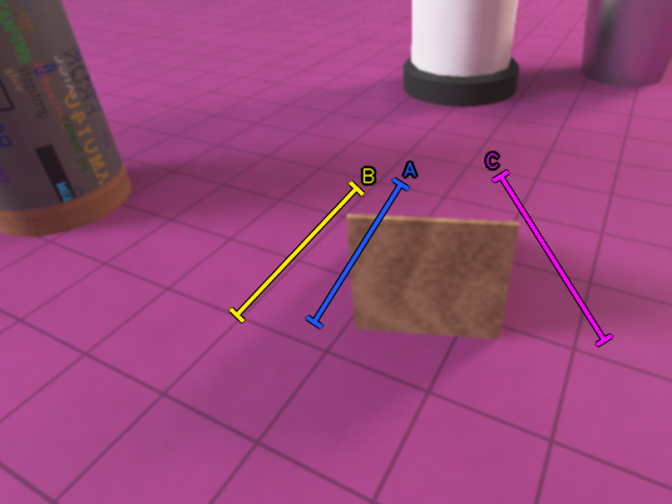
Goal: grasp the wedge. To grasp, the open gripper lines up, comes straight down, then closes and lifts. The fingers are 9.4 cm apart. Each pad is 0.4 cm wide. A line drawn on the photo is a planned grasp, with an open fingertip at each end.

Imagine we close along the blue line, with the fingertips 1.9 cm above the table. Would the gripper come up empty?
Yes.
